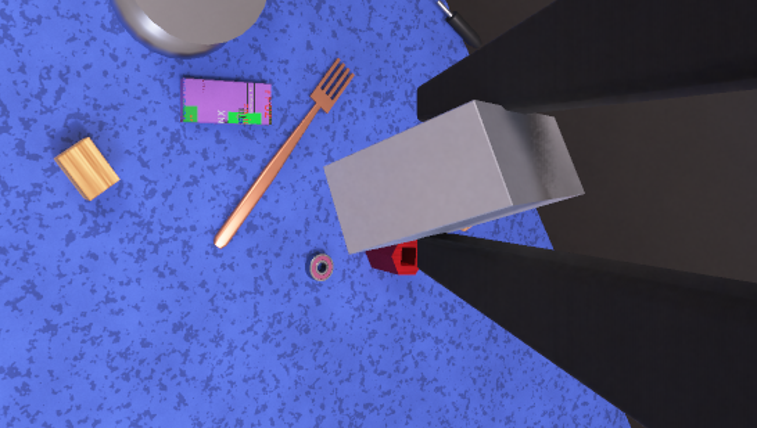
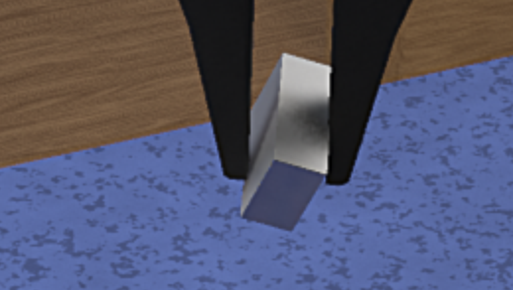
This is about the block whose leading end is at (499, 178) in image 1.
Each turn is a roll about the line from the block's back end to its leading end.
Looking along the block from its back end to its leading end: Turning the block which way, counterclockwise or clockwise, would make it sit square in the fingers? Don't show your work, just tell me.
Clockwise
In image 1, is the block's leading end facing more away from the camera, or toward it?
Away
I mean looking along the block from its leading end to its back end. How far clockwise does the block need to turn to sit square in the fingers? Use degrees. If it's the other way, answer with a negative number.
-20
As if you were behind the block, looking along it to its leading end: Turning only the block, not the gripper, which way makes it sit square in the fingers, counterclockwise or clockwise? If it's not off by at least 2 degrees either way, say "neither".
Clockwise
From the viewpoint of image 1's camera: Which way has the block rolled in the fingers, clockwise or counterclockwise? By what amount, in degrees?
20 degrees counterclockwise
